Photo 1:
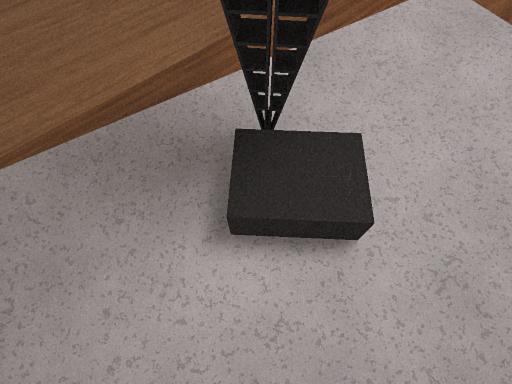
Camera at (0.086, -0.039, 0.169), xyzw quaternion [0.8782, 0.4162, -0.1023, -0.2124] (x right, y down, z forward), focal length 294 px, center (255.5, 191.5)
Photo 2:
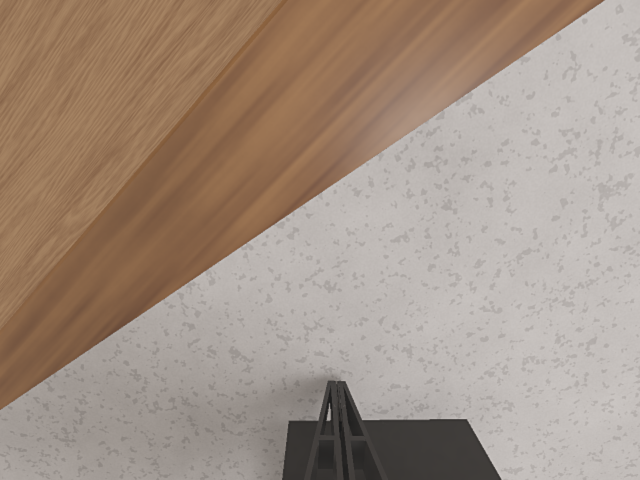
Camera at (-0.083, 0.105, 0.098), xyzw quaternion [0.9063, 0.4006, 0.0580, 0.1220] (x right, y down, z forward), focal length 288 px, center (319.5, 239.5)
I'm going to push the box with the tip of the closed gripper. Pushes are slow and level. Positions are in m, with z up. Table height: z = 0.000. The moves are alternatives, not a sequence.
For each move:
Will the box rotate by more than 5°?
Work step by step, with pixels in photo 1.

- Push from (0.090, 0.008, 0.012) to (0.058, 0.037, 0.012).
Center of mass: (296, 183)
Path: (333, 286) to (327, 208)
Looking along the push, its line passes 0.019 m right of the center of mass.
Pushing on the right turns it counterclockwise.
Answer: Yes

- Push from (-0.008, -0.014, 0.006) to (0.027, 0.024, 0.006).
Center of mass: (296, 183)
Path: (193, 186) to (274, 189)
The line of the push goes through the center of mass.
That leaves almost no lever to turn it.
Answer: No

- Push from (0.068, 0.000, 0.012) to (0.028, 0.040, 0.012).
Center of mass: (296, 183)
Path: (292, 262) to (296, 171)
The line of the push goes through the center of mass.
That leaves almost no lever to turn it.
Answer: No
